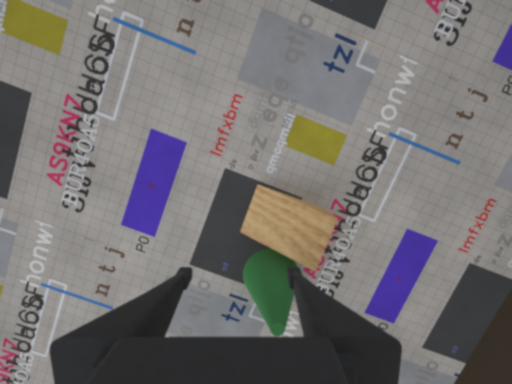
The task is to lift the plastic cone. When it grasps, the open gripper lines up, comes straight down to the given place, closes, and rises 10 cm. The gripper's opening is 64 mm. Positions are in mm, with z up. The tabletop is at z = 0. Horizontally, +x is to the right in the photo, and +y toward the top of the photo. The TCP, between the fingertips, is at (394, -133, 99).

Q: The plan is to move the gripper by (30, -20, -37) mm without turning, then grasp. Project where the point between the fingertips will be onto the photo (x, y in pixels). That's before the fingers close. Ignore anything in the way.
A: (278, 273)

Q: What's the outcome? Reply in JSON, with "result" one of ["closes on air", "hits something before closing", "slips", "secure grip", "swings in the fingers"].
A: {"result": "closes on air"}

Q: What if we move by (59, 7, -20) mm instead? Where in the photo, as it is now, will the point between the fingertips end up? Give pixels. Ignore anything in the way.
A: (319, 250)

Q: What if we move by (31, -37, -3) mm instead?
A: (284, 318)

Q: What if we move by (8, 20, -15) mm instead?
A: (251, 237)

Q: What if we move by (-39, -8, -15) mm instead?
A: (189, 273)

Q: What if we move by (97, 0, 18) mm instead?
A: (396, 286)

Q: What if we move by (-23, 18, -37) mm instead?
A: (213, 230)

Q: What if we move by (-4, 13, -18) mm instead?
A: (235, 245)
